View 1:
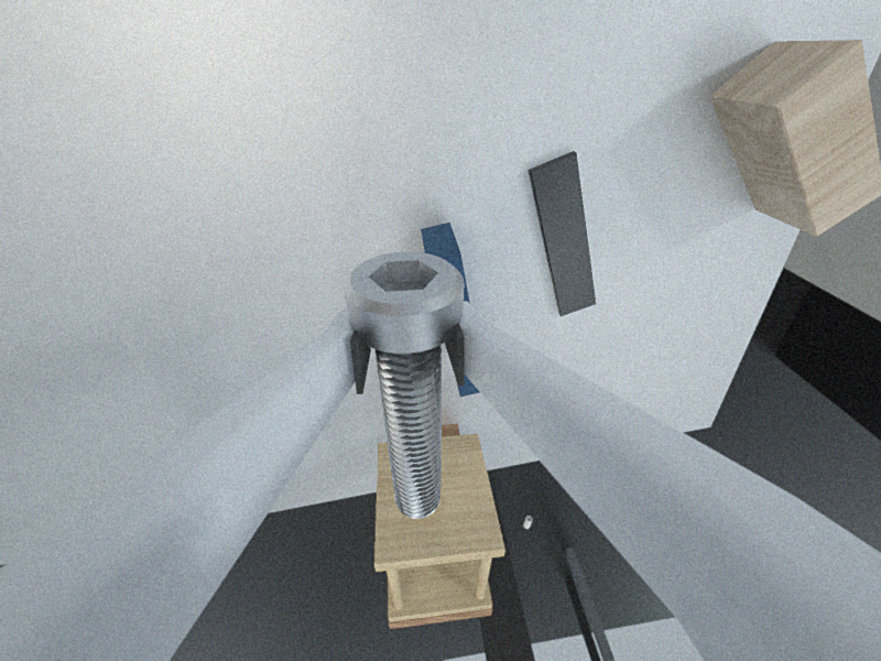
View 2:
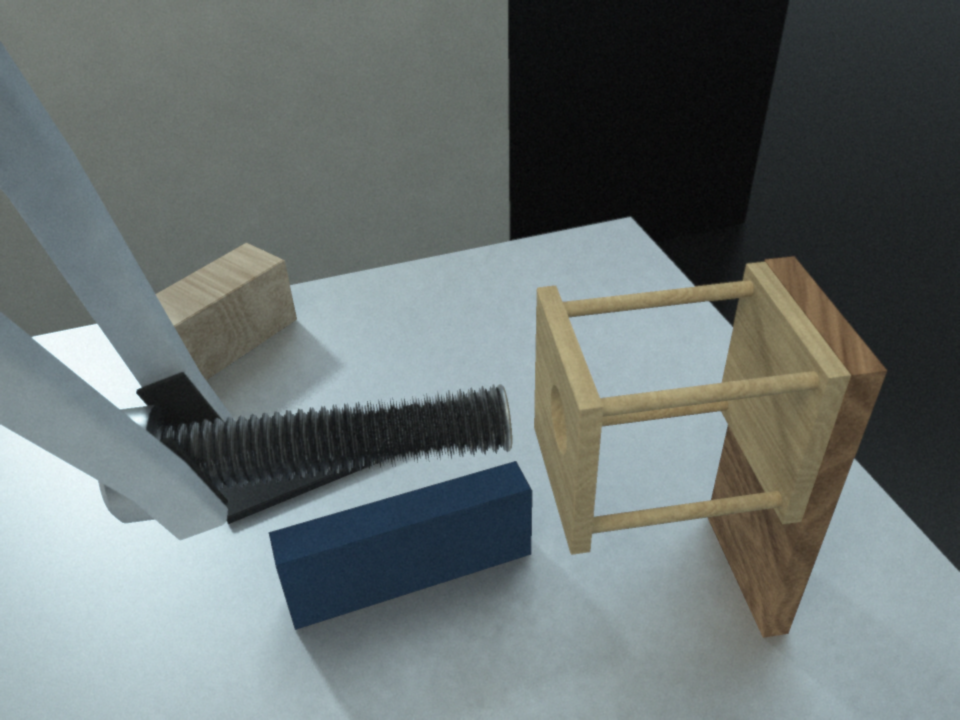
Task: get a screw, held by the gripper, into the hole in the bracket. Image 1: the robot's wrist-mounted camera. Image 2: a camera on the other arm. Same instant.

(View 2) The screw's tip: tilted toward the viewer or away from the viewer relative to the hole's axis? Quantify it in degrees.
0°
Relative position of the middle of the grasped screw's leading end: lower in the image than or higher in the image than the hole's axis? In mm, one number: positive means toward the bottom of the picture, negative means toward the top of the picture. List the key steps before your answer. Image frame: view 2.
Tip at (506, 417), hole at (558, 419)
Gap along the axis ≈ 15.5 mm
Pushed straight in, it lands at (560, 410)
Its miss has a component of 9.0 px toward the top of the picture
Scale that way ≈ 3.48 px/mm
Offset = 9.0 / 3.48 = 2.6 mm
Answer: -2.6
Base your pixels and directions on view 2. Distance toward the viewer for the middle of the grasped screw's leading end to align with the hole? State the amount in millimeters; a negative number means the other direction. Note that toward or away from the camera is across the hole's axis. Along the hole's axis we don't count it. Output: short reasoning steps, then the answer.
View 2: tip at (506, 417), hole at (558, 419)
View 1: tip at (418, 497), hole at (421, 503)
Let g be the gap along the axis, d the offset away from view 2's camera, and s the offset downward in view 2
s ≈ -2.6 mm
In view 2 it looks 14.4 mm out along the axis: 0.98 g + 0.18 d = 14.4
In view 1 it looks -1.4 mm across the axis (right is positive): 0.7 d - 0.71 s = -1.4
Solving: g = 15.5 mm, d = -4.6 mm
Answer: -4.6
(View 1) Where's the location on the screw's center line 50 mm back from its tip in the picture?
(413, 421)
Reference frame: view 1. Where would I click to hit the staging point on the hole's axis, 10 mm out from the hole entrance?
(421, 492)
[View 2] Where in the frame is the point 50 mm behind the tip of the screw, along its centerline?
(329, 439)
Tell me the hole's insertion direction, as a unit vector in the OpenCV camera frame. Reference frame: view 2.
[0.99, -0.12, 0.10]
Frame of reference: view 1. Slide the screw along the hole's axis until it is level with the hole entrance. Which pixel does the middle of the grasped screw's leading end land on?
(419, 514)
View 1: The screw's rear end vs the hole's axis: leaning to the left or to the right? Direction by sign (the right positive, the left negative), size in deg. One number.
0
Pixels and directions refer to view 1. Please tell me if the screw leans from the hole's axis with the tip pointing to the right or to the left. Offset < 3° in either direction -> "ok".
ok
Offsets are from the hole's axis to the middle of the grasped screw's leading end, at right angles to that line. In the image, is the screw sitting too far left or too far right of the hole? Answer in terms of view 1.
Left
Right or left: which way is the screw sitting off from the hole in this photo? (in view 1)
left
